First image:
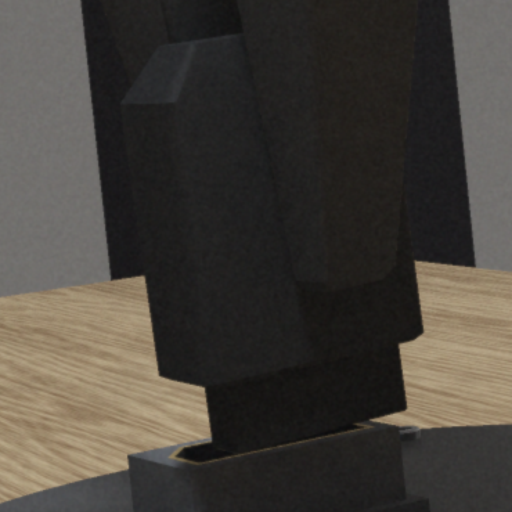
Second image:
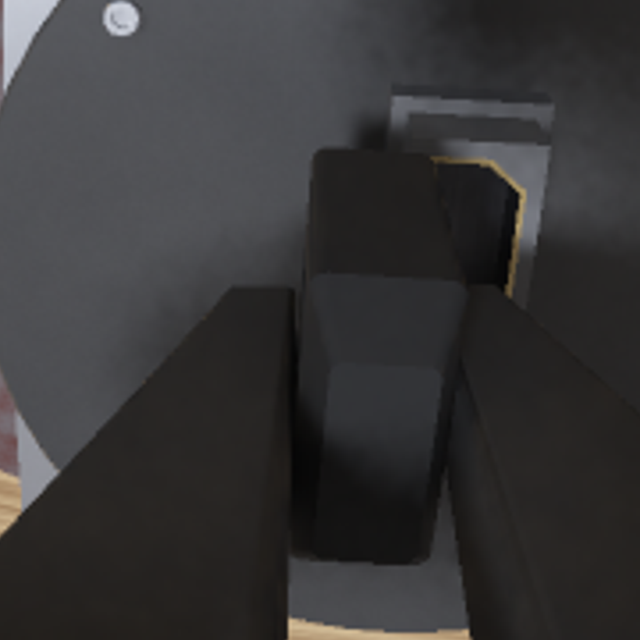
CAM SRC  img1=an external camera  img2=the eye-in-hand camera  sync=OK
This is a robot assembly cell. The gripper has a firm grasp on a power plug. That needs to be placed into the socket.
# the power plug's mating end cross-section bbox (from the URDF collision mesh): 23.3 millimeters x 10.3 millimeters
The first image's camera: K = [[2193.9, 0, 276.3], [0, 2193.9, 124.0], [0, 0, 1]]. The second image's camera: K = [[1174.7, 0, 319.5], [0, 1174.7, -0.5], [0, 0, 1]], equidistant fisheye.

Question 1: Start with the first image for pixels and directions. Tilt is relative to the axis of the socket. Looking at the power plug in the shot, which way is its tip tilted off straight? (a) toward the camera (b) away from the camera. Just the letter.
b

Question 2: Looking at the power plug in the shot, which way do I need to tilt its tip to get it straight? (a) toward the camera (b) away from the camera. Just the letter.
a

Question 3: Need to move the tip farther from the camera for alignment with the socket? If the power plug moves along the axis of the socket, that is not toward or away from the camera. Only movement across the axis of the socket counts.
Yes

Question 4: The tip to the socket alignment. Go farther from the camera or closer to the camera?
Farther

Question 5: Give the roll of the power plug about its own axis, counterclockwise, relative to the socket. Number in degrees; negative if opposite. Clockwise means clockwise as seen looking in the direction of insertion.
0

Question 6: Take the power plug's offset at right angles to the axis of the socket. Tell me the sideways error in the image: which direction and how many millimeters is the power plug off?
Right, 4.9 mm

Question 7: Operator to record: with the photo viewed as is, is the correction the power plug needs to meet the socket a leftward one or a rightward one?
Leftward
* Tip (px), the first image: (302,427)
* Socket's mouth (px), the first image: (263,440)
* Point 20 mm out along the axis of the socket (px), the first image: (246,281)
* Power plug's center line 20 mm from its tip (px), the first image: (279,261)
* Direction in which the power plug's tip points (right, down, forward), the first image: [0.14, 0.99, 0.08]
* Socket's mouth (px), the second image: (468,253)
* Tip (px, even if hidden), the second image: (360,245)
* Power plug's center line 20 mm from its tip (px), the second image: (365,322)
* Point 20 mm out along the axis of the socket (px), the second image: (490,335)
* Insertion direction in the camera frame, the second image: [-0.01, -0.25, 0.97]
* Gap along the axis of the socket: 3.4 mm
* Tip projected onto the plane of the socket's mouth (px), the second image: (359,233)
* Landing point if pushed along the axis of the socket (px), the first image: (305,455)
